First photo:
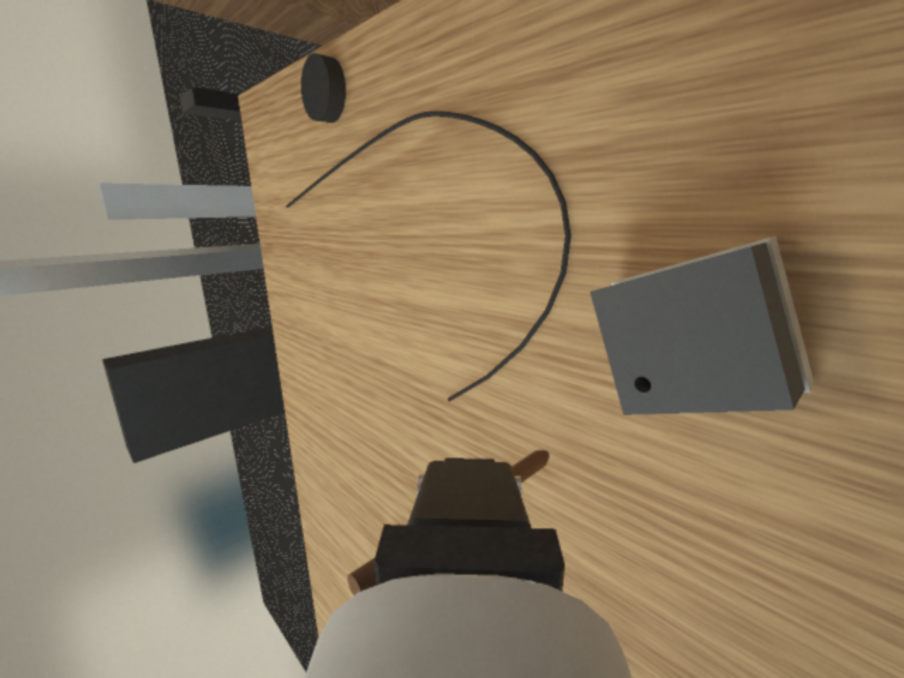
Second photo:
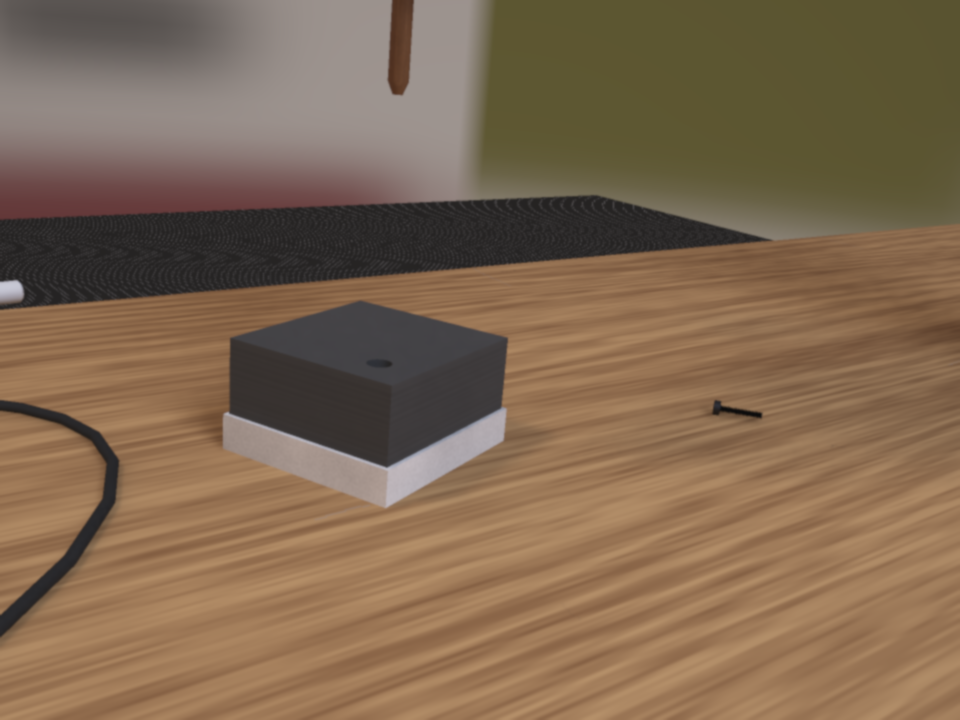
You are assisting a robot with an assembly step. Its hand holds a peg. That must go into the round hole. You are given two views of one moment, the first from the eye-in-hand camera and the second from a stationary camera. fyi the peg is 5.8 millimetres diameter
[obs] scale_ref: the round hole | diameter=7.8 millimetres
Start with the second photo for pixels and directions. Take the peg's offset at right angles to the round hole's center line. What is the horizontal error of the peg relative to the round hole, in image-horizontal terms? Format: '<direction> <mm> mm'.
right 0.8 mm
